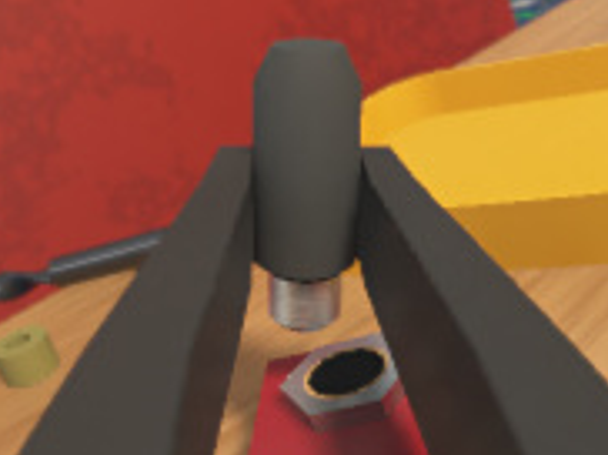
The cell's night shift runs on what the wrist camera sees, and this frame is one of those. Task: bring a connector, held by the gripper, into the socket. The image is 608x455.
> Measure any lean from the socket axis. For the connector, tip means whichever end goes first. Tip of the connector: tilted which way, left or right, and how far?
18° to the left
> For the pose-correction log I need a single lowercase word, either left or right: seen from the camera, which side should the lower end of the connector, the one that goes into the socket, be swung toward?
right
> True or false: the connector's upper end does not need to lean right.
true
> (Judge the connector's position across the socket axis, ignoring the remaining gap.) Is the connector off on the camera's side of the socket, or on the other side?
the other side
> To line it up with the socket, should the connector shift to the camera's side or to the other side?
the camera's side
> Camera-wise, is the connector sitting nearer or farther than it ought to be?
farther
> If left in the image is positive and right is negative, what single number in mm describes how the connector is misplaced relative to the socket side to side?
+4.3 mm
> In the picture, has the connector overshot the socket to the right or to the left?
It has overshot to the left.
